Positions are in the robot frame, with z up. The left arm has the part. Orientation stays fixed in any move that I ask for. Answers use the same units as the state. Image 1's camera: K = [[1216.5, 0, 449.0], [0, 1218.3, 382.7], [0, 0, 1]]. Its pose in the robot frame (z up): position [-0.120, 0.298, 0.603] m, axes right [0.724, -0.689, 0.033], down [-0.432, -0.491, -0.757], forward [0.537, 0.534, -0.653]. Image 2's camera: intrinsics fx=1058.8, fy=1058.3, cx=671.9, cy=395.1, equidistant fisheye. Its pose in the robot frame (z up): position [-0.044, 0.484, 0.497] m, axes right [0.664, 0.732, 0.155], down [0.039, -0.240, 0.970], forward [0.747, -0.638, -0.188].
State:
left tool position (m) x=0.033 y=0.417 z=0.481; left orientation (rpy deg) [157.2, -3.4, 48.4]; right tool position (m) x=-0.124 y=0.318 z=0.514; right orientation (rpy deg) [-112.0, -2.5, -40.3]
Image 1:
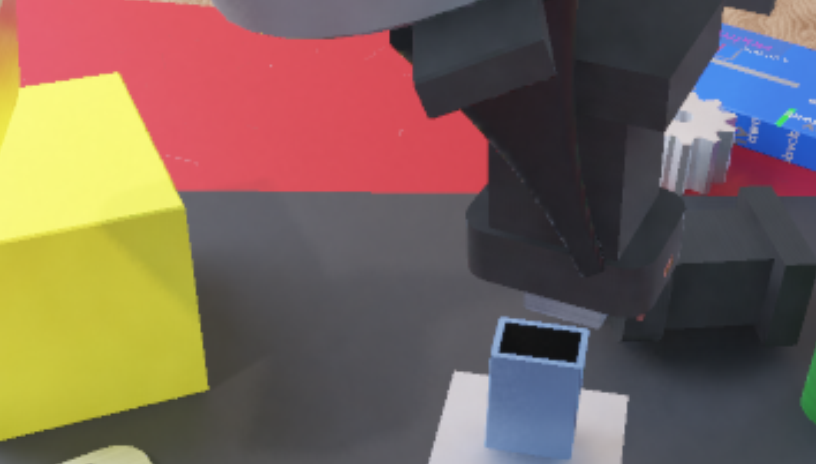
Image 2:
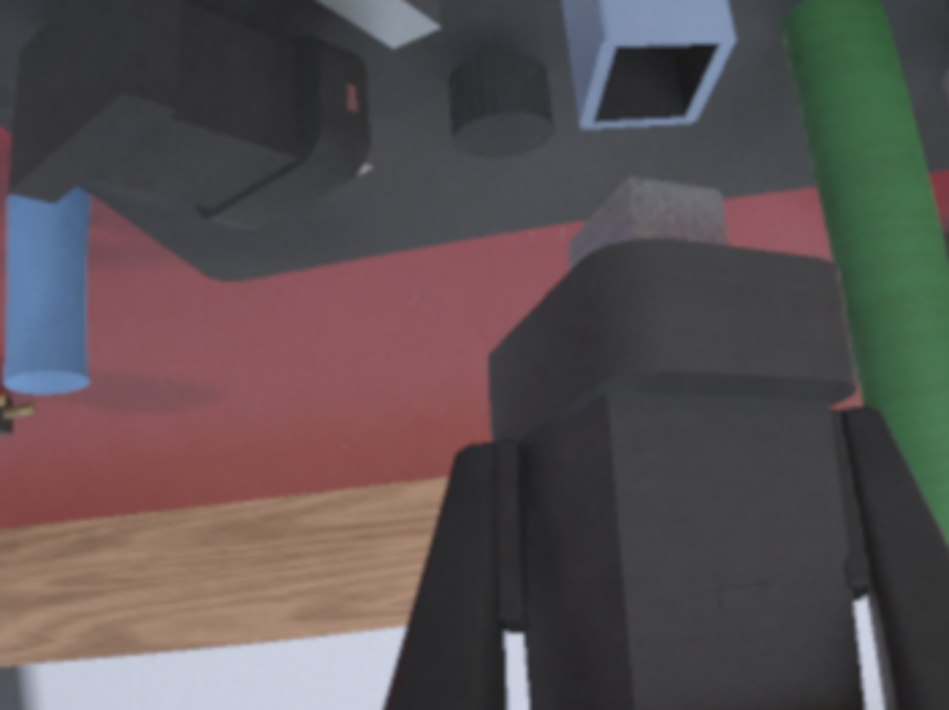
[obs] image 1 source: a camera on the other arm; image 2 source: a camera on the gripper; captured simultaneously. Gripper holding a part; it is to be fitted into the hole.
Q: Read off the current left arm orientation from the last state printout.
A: [157.2, -3.4, 48.4]
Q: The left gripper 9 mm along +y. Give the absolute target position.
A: x=0.033 y=0.426 z=0.481
